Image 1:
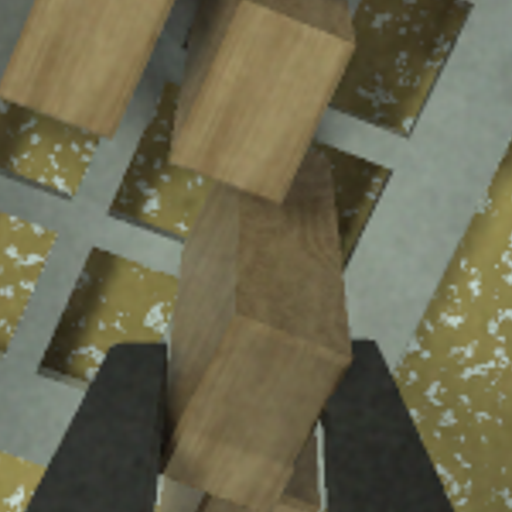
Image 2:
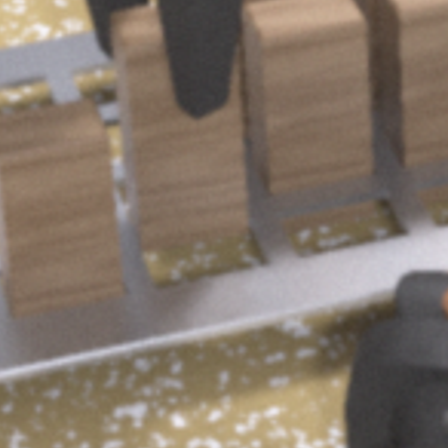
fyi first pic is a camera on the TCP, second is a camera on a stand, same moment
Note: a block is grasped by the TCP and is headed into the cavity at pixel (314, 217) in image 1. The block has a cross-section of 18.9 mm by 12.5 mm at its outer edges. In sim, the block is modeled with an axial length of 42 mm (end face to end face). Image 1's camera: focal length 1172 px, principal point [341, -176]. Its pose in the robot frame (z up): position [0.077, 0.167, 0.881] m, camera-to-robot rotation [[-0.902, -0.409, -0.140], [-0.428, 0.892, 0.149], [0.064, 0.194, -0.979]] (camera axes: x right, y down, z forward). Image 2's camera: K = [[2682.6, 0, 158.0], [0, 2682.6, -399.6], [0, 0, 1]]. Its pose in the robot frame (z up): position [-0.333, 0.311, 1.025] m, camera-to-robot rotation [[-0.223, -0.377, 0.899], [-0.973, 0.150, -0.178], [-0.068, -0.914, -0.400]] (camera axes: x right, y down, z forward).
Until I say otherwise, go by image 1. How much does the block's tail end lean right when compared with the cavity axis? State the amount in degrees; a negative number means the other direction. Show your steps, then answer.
Tip at [255, 200]
30 mm back along its center line: [253, 343]
If it were straight, that would be at [253, 343]
The difference has a component of 0.0 px left
At about 9.4 px/mm, that's 0.0 / 9.4 = 0.0 mm
Its tail end leans asin(0.0 / 30) = 0° that way
Answer: 0

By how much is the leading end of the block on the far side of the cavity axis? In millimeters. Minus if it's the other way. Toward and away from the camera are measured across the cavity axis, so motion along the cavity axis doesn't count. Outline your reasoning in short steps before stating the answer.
Image 1: tip at [255, 200], cavity at [314, 217]
Image 2: tip at [187, 224], cavity at [203, 252]
Let g be the gap along the axis, d the offset away from image 1's camera, and s the offset to the right in image 1
s ≈ -7.7 mm
In image 1 it looks -2.8 mm out along the axis: 0.5 g + 0.87 d + 0.04 s = -2.8
In image 2 it looks 4.9 mm out along the axis: 0.8 g - 0.37 d - 0.48 s = 4.9
Solving: g = 0.1 mm, d = -2.9 mm
Answer: -2.9

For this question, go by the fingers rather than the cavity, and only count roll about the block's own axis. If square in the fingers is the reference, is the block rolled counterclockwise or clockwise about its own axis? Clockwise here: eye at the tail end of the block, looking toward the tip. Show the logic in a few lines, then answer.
Across its tip, its midline runs from [217, 184] to [294, 216]
Square in the fingers, that would run from [213, 200] to [298, 200]
So it's rolled about 24° clockwise
Answer: clockwise

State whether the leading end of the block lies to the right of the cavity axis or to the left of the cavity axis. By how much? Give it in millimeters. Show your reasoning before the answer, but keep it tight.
Tip at [255, 200], cavity at [314, 217]
Gap along the axis ≈ 0.2 mm
Pushed straight in, it lands at [255, 200]
Its miss has a component of 58.4 px left
Scale that way ≈ 7.56 px/mm
Offset = 58.4 / 7.56 = 7.7 mm
Answer: 7.7 mm left

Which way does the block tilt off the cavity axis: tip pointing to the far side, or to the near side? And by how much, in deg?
0 degrees
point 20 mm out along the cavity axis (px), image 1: [322, 307]
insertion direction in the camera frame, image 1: [-0.06, -0.19, 0.98]
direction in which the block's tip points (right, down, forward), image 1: [-0.06, -0.19, 0.98]
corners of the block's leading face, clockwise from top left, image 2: [132, 215], [229, 196], [244, 234], [145, 253]
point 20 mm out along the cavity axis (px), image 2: [196, 155]
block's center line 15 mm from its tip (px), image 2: [182, 153]
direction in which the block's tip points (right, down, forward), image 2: [0.07, 0.91, 0.40]
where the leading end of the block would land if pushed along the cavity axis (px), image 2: [187, 225]
